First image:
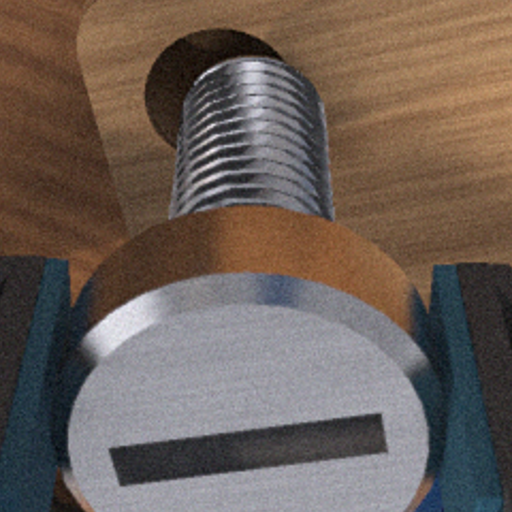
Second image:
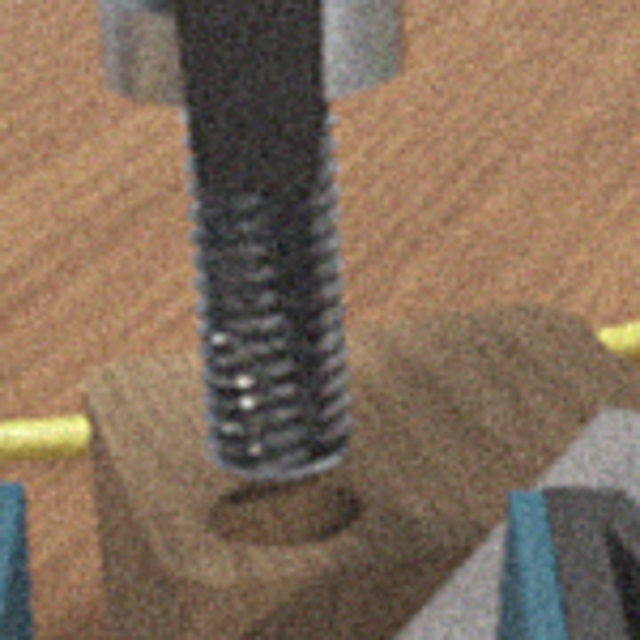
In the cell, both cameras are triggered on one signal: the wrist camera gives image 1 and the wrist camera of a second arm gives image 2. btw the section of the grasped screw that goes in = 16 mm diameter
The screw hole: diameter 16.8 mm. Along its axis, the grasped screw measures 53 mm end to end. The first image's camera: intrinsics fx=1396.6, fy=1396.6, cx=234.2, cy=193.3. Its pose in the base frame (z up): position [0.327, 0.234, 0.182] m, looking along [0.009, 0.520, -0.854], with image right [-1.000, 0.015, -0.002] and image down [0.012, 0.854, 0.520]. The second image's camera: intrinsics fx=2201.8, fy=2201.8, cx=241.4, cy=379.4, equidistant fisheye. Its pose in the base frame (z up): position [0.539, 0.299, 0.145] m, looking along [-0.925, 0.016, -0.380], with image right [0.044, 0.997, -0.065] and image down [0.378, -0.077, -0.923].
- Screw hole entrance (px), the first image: [219, 97]
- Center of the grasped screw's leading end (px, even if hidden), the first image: [252, 118]
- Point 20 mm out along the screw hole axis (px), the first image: [217, 190]
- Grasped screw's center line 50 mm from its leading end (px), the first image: [248, 424]
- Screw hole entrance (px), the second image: [285, 511]
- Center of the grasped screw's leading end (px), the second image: [279, 452]
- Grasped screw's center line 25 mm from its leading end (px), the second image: [265, 231]
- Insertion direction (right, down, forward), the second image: [0.06, 0.92, 0.38]
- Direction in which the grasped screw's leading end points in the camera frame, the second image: [0.06, 0.92, 0.40]
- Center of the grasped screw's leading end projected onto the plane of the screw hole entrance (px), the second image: [282, 496]
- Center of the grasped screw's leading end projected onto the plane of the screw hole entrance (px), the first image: [252, 95]
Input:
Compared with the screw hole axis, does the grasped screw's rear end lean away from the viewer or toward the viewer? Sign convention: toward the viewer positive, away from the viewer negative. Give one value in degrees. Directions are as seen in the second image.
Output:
1
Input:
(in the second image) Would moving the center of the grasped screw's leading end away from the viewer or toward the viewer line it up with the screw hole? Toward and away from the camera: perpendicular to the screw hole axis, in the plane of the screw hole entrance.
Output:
Toward
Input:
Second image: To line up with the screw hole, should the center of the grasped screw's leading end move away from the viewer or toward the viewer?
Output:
Toward
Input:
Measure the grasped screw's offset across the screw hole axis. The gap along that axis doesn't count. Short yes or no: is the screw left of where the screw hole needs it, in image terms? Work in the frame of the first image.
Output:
No
